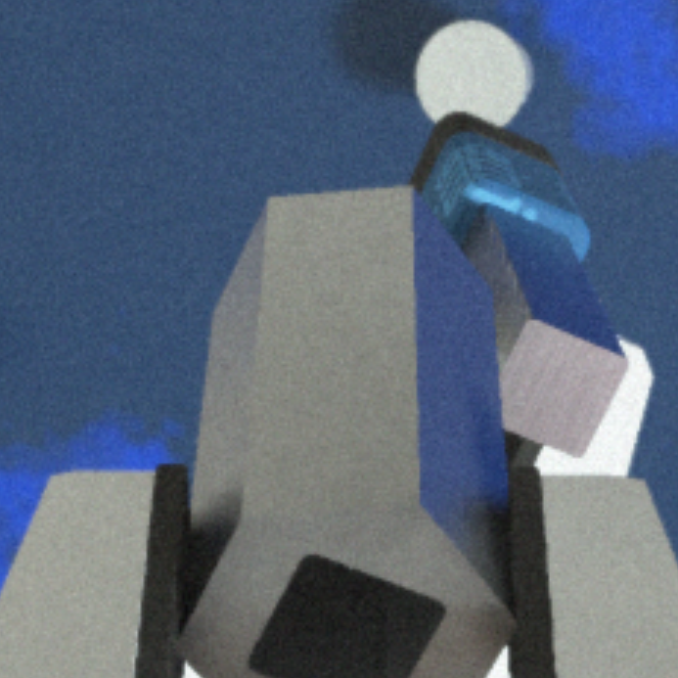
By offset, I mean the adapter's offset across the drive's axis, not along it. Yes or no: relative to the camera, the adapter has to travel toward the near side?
No

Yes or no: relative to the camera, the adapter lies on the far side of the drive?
No

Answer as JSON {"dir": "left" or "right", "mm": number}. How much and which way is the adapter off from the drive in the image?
{"dir": "left", "mm": 13.6}

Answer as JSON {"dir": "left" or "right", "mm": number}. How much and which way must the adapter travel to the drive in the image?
{"dir": "right", "mm": 13.6}

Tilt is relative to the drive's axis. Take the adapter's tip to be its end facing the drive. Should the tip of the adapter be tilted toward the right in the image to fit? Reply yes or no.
no

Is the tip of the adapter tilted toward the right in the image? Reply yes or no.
yes

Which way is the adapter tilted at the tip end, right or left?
Right

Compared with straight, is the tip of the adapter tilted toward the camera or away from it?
The tip is tilted 10° toward the camera.

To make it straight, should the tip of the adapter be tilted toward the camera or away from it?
The tip should be tilted 10° away from the camera.

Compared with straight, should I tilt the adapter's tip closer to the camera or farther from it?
Farther from the camera.
